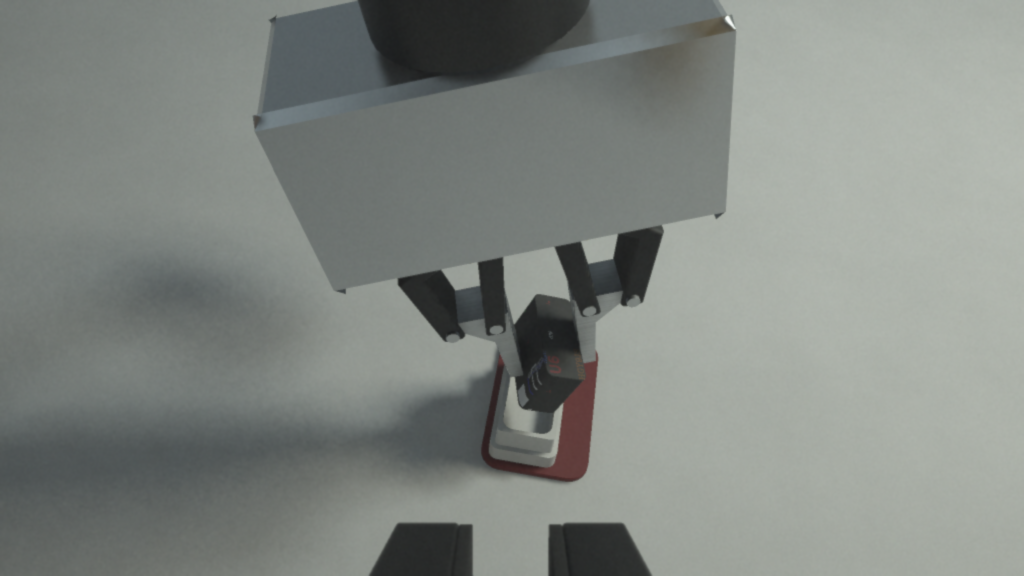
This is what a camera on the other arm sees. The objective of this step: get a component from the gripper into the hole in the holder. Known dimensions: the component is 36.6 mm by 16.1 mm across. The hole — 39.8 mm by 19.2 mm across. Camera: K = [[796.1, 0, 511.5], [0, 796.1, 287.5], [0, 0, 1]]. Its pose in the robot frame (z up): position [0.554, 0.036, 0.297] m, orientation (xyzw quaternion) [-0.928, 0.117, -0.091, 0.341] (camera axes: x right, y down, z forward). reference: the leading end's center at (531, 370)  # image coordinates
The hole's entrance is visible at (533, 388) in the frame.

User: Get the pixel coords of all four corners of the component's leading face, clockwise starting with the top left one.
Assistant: (507, 328), (543, 334), (557, 414), (518, 409)

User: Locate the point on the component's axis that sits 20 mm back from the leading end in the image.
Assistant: (554, 341)

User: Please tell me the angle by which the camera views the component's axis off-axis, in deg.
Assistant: 43°

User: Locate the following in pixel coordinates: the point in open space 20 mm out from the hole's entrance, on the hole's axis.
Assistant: (538, 359)

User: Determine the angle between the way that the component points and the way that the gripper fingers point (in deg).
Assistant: 33°

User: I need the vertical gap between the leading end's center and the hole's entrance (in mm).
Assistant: 12.3 mm

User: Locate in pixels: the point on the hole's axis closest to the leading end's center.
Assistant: (536, 370)

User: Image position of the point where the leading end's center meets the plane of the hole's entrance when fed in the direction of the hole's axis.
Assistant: (528, 388)

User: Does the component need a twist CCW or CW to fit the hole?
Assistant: It needs a 16° twist CW.

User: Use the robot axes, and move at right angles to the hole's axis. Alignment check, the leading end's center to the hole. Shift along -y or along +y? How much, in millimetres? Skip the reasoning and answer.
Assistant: -y, 0.7 mm

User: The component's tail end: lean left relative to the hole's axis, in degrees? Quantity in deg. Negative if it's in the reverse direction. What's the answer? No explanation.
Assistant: -19

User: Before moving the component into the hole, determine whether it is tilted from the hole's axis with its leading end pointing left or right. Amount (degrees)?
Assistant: left, 19°

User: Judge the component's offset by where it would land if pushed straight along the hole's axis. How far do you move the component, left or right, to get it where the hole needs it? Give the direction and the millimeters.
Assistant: 1.9 mm right

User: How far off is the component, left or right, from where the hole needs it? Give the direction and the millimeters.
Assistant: 1.9 mm left

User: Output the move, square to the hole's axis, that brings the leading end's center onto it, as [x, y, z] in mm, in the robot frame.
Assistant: [1.8, -0.7, 0.0]

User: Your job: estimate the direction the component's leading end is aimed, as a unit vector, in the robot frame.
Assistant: [-0.31, 0.09, -0.95]

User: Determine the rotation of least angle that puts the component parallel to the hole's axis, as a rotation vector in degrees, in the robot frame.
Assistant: [-5, -18, 0]
